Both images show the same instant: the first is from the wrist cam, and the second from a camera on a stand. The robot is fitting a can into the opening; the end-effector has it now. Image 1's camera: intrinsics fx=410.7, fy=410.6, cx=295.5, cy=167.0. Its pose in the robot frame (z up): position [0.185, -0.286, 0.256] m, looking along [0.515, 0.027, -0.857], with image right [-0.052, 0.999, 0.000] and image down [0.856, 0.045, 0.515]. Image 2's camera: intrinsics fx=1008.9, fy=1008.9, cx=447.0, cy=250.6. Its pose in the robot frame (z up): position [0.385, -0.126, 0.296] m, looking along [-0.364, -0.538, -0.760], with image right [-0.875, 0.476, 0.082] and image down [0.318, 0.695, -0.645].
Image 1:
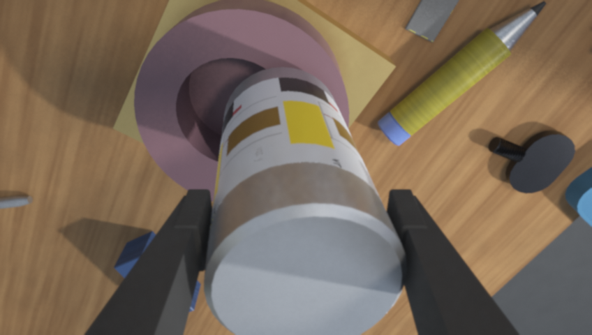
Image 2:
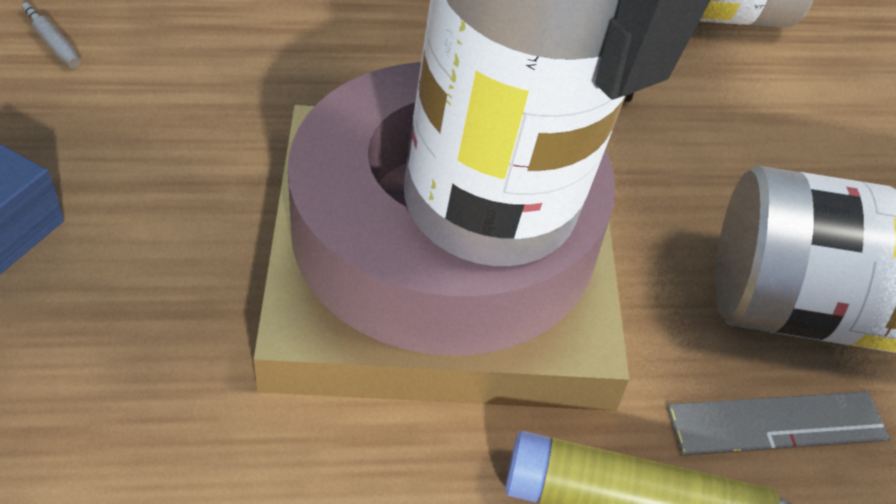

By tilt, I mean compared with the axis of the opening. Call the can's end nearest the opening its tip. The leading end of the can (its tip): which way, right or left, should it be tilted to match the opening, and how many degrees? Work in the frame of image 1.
Right, 6°
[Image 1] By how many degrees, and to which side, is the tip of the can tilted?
6° to the left
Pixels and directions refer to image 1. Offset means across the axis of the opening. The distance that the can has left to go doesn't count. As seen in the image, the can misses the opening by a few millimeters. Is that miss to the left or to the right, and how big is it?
To the right, 21.3 mm
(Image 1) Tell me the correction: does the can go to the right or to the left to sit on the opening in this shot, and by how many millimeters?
To the left, 21.3 millimeters
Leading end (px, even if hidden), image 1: [281, 120]
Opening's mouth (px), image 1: [234, 115]
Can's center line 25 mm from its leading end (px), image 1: [285, 147]
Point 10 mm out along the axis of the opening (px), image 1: [231, 124]
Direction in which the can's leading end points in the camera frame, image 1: [-0.10, -0.52, 0.85]
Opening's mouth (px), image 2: [455, 155]
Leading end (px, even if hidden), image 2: [491, 197]
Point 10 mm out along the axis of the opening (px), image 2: [458, 131]
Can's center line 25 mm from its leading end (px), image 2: [506, 139]
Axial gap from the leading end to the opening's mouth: 2.9 mm
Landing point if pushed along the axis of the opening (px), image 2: [489, 203]
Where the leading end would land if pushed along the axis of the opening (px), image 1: [281, 118]
